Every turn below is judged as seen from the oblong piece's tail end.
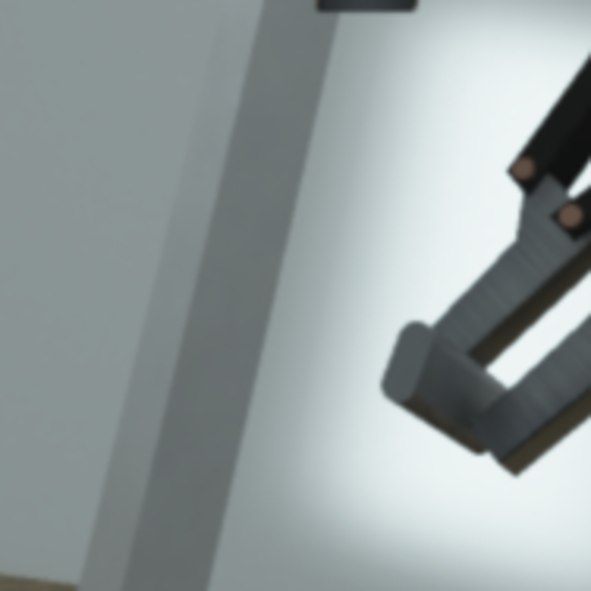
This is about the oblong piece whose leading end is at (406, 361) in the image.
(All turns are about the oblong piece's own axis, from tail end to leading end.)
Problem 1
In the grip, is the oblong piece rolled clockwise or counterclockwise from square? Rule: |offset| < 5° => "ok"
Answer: clockwise
